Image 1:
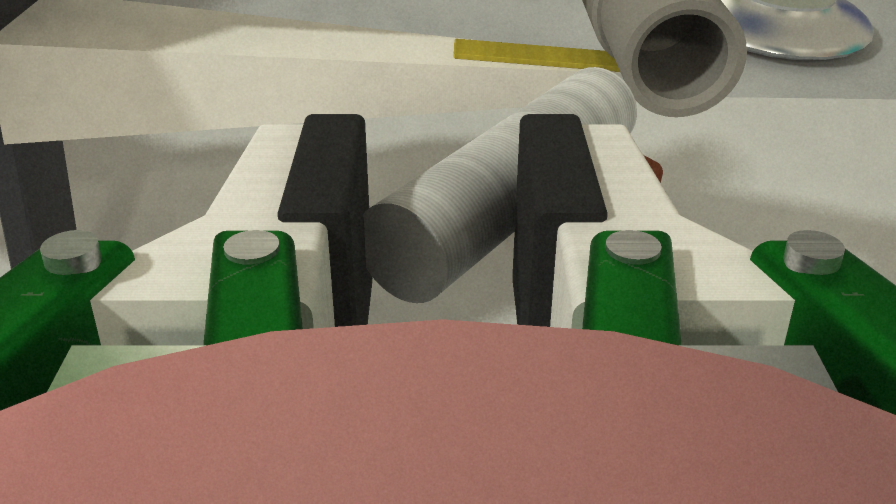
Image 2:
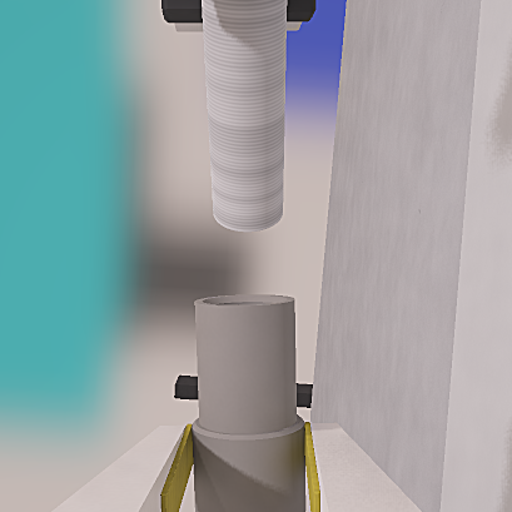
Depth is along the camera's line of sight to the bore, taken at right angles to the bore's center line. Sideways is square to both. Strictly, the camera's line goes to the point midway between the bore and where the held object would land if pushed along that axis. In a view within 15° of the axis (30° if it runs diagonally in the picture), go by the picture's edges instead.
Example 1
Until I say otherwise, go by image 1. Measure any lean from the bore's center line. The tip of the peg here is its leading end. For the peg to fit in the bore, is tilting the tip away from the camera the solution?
No

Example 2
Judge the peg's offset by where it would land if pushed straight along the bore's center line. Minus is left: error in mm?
-14 mm

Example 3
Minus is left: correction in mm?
14 mm

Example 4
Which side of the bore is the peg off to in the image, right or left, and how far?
Left, 14 mm

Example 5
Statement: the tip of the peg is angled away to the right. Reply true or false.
true

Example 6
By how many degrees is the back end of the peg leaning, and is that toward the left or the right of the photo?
29°, toward the left.

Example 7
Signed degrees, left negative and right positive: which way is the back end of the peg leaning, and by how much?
-29°
